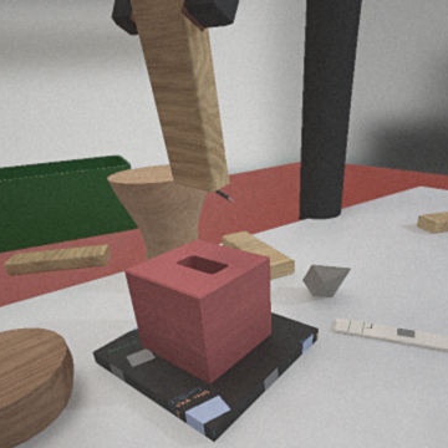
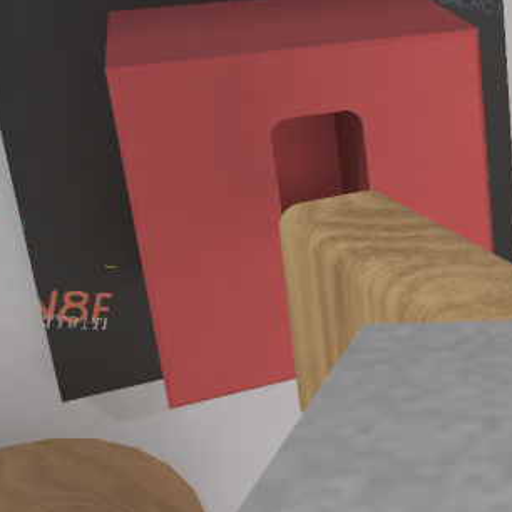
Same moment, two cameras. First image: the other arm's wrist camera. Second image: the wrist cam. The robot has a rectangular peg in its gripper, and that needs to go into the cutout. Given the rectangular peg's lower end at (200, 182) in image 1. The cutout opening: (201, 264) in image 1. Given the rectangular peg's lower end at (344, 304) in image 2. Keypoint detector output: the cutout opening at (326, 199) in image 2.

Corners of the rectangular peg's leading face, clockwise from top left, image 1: (171, 182), (191, 172), (231, 181), (212, 193)
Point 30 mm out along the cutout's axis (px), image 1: (195, 210)
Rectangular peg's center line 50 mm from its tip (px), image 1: (178, 64)
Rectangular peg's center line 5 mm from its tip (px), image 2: (358, 316)
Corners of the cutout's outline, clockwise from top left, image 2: (268, 120), (361, 108), (378, 270), (292, 288)
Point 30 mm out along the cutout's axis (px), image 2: (362, 267)
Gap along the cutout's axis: 43 mm
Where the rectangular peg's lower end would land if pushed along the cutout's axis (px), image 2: (295, 197)
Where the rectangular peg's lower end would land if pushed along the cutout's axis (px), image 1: (209, 261)

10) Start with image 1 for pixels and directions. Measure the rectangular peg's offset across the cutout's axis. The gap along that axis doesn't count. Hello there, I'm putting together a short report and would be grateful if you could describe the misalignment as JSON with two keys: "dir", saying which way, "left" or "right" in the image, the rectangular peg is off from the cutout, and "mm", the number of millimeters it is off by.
{"dir": "right", "mm": 4}

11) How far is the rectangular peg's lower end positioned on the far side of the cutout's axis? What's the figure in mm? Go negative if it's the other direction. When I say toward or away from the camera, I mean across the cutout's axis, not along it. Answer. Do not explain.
2

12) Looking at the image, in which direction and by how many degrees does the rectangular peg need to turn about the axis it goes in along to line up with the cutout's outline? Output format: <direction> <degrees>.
counterclockwise 2

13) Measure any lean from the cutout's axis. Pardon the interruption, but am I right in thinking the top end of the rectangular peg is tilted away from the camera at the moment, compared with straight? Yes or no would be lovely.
No

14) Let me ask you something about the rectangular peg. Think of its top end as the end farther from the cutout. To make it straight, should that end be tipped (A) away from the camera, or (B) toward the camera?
A

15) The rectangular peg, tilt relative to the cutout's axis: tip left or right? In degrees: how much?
Right, 5 degrees

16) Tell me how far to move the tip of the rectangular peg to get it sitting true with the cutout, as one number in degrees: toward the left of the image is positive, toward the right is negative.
5°

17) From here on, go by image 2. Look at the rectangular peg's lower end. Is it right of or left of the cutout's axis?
Left
